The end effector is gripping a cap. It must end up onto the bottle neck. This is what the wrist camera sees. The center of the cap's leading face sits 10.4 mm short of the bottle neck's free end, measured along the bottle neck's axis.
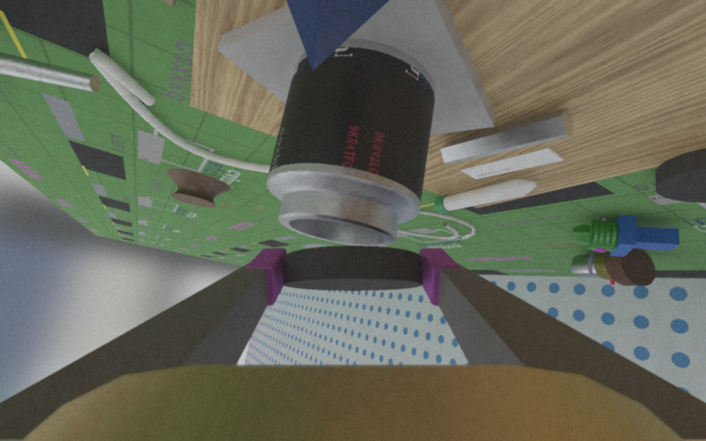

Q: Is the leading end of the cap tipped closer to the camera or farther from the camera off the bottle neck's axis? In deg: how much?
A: 2° farther

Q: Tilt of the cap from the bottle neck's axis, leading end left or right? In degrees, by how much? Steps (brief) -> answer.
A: Leading end at [352, 258]
10 mm back along its center line: [352, 283]
If it were straight, that would be at [348, 282]
The difference has a component of 4.3 px right
At about 2.49 px/mm, that's 4.3 / 2.49 = 1.7 mm
Its tail end leans asin(1.7 / 10) = 10° that way, so its leading end points left
Final answer: 10° left
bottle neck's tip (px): [336, 233]
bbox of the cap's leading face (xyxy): [285, 245, 421, 267]
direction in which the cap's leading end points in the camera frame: [0.00, -0.97, 0.26]
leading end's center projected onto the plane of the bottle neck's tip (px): [357, 233]
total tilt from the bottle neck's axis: 10°
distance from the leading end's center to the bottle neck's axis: 11.1 mm
